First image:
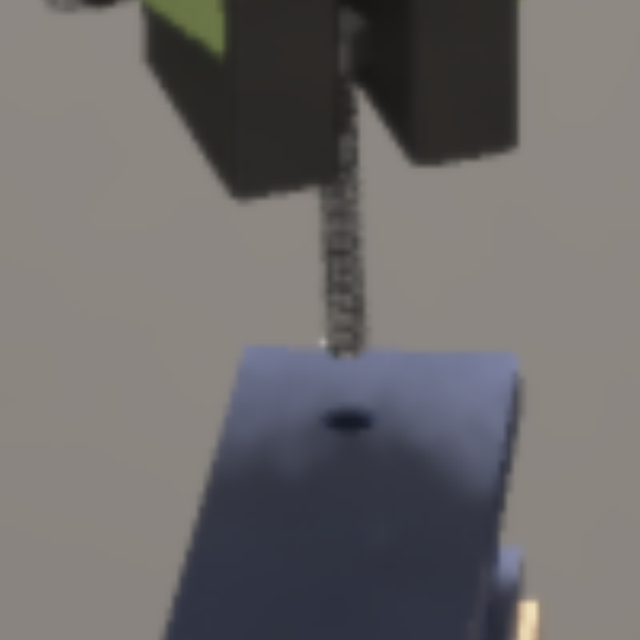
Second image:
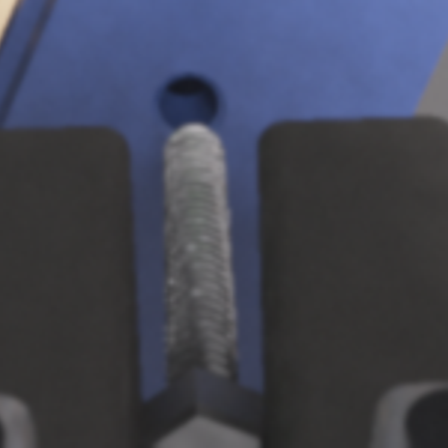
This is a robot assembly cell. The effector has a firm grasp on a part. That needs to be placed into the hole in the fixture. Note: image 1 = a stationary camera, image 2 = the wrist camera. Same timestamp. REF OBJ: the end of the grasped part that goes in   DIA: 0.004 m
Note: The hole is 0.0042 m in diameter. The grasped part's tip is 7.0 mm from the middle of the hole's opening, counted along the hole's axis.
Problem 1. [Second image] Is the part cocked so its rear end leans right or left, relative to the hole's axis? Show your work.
Leading end at (193, 151)
30 mm back along its center line: (204, 435)
If it were straight, that would be at (221, 413)
The difference has a component of 19.6 px left
At about 19.95 px/mm, that's 19.6 / 19.95 = 1.0 mm
Its rear end leans asin(1.0 / 30) = 2° that way, so its leading end points right
Answer: left

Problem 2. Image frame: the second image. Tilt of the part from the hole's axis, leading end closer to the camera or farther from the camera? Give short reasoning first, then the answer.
If it were straight, the part would be seen about 25° from end-on
It's seen about 27° from end-on
Its rear end leans 27 - 25 = 2° farther from the camera, so its leading end points closer to the camera
Answer: closer
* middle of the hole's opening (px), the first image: (349, 418)
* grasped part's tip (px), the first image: (347, 350)
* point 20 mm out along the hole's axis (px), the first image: (343, 221)
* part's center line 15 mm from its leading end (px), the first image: (340, 204)
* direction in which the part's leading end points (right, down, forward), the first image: [-0.02, 0.86, 0.51]
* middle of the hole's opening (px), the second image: (189, 107)
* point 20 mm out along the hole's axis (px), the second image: (204, 248)
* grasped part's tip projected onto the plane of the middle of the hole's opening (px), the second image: (189, 107)
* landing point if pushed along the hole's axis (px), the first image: (348, 418)
